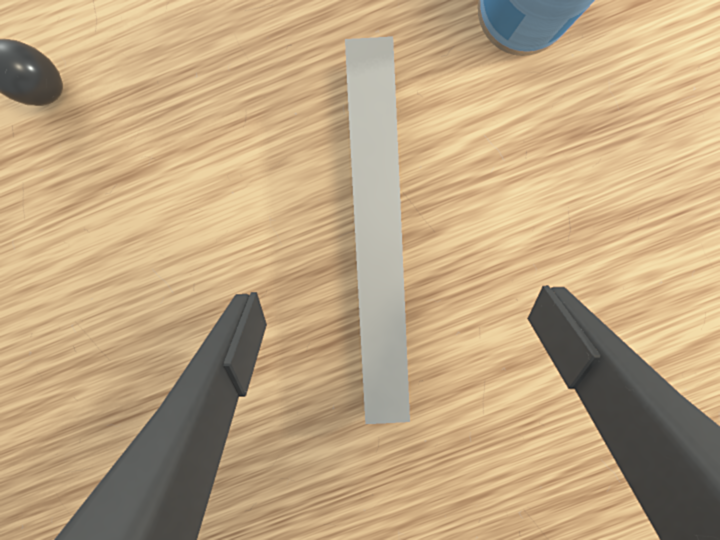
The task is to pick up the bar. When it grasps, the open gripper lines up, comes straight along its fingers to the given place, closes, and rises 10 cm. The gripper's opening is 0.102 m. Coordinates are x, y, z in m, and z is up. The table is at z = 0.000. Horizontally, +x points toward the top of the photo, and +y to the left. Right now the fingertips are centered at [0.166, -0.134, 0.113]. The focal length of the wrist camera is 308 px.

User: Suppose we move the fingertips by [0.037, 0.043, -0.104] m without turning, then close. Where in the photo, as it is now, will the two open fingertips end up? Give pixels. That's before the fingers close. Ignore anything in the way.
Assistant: [246, 228] and [391, 225]

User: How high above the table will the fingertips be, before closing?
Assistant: 0.009 m

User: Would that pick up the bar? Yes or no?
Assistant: No

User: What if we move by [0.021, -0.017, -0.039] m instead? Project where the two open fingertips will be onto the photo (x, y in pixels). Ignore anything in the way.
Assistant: [321, 252] and [525, 247]

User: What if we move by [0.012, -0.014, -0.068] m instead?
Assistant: [321, 266] and [493, 262]

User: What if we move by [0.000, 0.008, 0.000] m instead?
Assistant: [241, 308] and [512, 302]

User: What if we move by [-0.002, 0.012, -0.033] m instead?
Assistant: [260, 300] and [471, 295]
